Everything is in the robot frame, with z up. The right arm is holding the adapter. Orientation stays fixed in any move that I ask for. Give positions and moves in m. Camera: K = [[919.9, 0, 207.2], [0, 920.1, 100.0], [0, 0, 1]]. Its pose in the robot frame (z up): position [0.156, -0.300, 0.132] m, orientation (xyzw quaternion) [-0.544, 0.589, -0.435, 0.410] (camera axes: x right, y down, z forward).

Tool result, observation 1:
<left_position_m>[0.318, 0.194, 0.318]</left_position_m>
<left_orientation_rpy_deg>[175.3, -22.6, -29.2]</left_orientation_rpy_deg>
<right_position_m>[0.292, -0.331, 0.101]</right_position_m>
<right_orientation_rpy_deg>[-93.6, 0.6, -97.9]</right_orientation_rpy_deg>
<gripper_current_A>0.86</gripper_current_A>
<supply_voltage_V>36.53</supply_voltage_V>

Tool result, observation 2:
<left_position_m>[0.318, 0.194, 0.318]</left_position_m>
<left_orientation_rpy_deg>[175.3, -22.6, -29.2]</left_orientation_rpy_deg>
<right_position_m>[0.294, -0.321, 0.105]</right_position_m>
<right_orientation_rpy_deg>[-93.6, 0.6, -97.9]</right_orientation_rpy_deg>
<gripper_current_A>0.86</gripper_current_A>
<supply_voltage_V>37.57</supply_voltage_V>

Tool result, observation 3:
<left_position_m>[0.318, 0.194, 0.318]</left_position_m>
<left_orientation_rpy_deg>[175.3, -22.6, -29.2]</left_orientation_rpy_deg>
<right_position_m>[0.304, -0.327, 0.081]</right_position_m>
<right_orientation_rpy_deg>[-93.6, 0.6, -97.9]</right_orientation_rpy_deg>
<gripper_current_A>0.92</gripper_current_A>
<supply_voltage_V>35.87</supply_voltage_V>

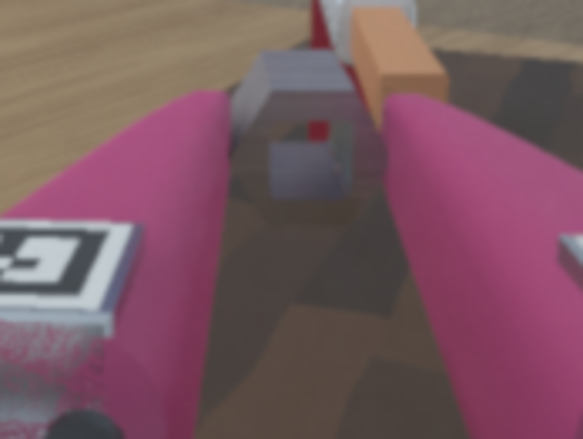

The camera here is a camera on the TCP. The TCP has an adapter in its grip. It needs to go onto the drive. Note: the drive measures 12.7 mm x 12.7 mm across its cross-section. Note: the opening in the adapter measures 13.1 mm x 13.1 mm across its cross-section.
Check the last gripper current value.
0.92 A
